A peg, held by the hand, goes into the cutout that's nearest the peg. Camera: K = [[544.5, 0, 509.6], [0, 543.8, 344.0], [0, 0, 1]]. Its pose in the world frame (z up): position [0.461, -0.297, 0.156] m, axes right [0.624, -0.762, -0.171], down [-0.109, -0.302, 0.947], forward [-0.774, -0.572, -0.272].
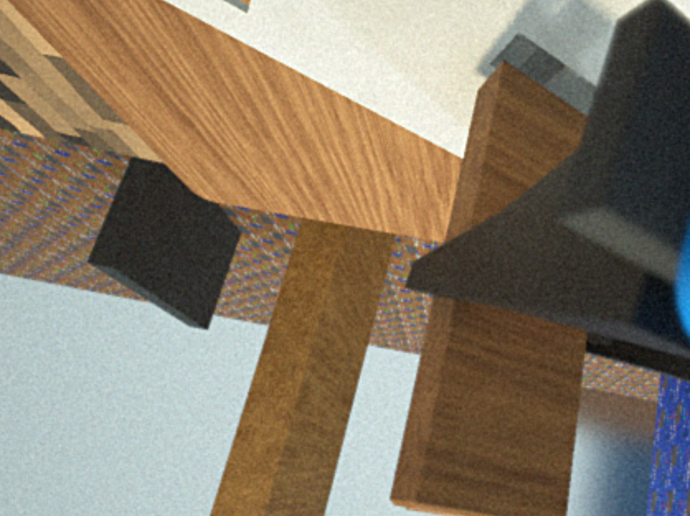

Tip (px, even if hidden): (521, 129)
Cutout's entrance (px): (535, 108)
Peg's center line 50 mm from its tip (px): (498, 263)
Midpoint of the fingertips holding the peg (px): (480, 304)
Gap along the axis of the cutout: 4.3 mm
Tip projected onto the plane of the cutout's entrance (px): (523, 118)
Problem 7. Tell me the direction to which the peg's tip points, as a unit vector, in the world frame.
[-0.06, -0.02, -1.00]
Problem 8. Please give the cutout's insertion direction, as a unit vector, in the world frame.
[0.00, 0.00, -1.00]
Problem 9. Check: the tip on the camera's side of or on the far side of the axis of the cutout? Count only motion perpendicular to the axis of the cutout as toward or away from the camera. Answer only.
Far side
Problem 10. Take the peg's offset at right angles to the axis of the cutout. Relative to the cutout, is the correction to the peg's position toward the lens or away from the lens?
Toward the lens
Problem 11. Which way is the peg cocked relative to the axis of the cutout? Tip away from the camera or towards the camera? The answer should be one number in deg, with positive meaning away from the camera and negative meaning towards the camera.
3
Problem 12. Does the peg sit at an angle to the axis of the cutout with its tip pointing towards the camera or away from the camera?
Away
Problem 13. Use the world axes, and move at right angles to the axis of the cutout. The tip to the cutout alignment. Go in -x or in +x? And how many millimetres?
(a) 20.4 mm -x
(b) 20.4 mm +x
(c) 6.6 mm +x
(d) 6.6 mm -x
c
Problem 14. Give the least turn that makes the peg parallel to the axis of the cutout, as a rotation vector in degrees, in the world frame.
[1, -3, 0]
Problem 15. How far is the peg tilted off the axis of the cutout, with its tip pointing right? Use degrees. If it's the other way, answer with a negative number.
-1
